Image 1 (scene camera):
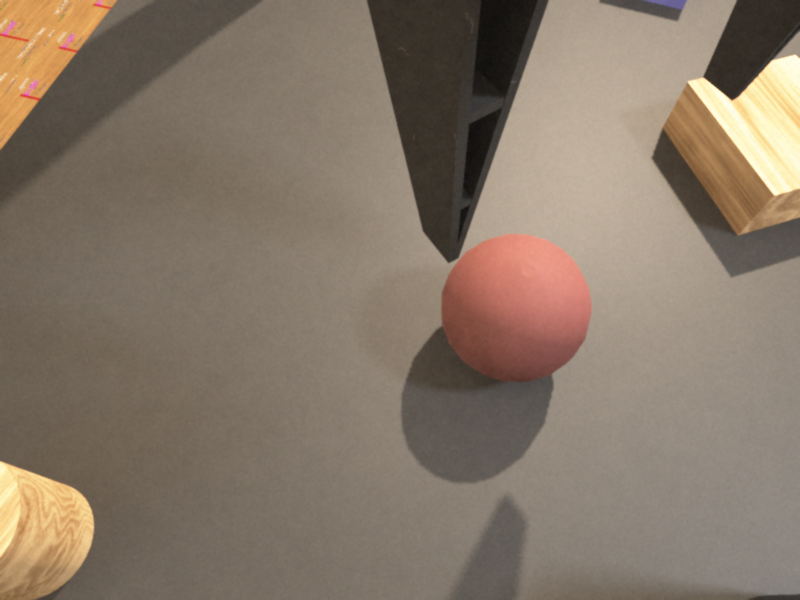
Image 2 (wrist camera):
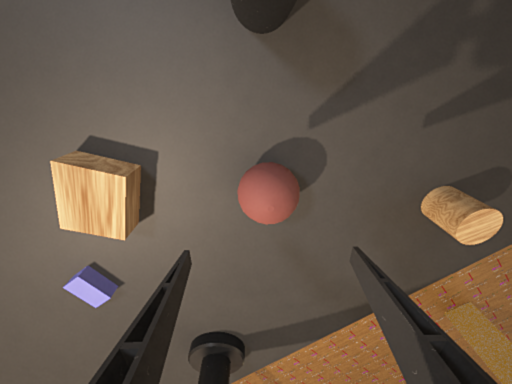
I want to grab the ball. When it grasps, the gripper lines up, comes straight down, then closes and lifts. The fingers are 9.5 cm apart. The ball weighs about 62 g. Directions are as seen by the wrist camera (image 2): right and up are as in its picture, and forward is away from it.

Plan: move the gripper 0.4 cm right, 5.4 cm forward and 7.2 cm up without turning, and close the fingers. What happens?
The fingers miss it, and close on air.
